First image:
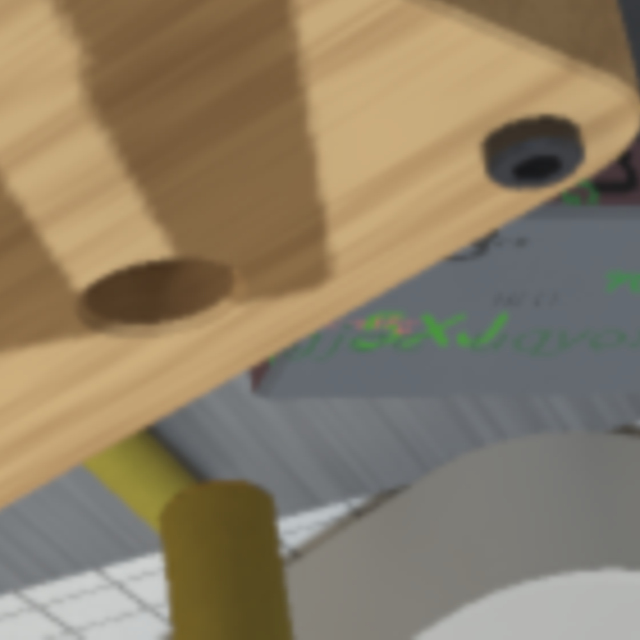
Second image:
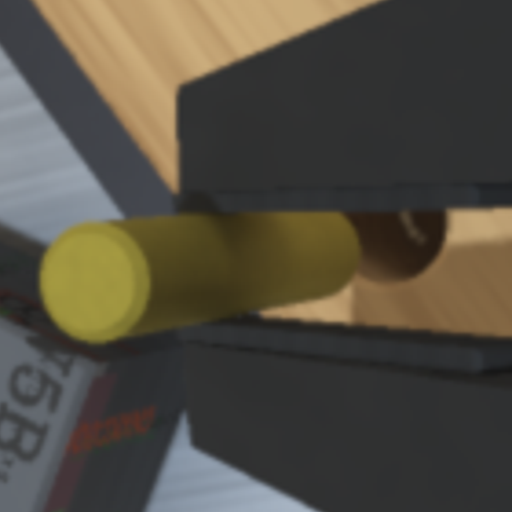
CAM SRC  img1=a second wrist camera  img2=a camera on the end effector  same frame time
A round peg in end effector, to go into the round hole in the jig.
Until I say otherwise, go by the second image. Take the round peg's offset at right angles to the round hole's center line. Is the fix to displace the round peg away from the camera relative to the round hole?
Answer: No
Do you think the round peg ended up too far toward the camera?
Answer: No
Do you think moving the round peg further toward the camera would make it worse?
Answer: No
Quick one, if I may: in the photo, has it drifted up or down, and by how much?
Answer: Down, 1.2 mm
